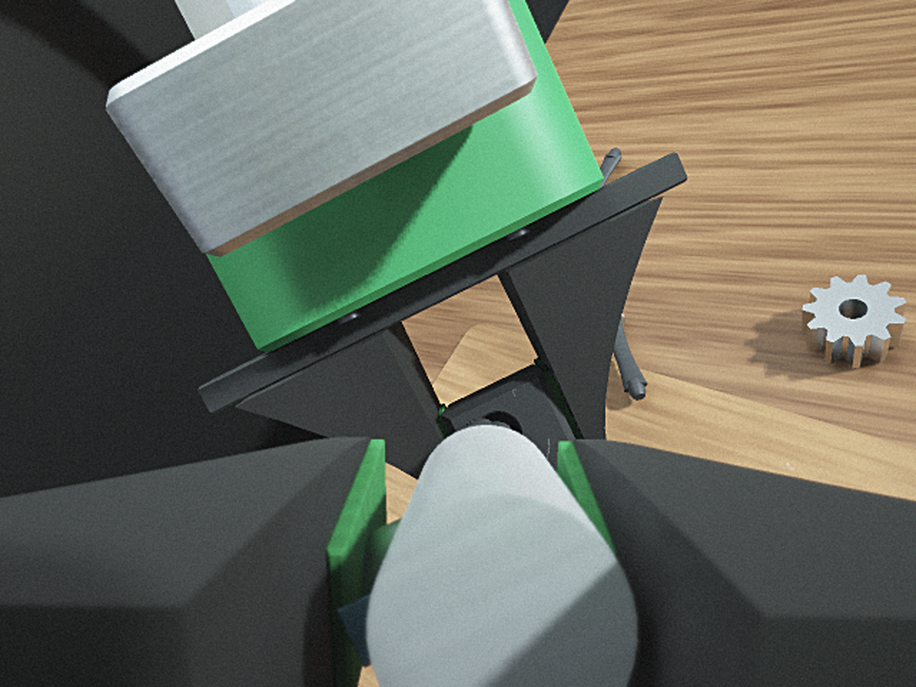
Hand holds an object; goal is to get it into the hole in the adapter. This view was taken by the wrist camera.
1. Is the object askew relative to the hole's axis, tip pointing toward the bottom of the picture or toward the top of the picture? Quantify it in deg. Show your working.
Tip at (480, 437)
50 mm back along its center line: (487, 499)
If it were straight, that would be at (471, 505)
The difference has a component of 5.8 px toward the top of the picture
At about 9.26 px/mm, that's 5.8 / 9.26 = 0.6 mm
Its back end leans asin(0.6 / 50) = 1° that way, so its tip points toward the bottom of the picture
Answer: down, 1 degree
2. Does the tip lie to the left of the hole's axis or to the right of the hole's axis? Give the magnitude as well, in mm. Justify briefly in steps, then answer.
Tip at (480, 437), hole at (498, 434)
Gap along the axis ≈ 4.5 mm
Pushed straight in, it lands at (481, 434)
Its miss has a component of 17.2 px to the left
Scale that way ≈ 5.13 px/mm
Offset = 17.2 / 5.13 = 3.4 mm
Answer: left, 3.4 mm
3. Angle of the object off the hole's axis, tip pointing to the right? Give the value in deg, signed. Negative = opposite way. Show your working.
Tip at (480, 437)
50 mm back along its center line: (487, 499)
If it were straight, that would be at (471, 505)
The difference has a component of 16.1 px to the right
At about 9.25 px/mm, that's 16.1 / 9.25 = 1.7 mm
Its back end leans asin(1.7 / 50) = 2° that way, so its tip points to the left
Answer: -2
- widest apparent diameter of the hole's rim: 45 px
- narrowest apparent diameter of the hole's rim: 44 px
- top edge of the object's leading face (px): (480, 422)
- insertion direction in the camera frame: [0.06, 0.00, 1.00]
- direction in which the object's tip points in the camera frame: [0.02, 0.02, 1.00]
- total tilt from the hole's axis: 2 degrees
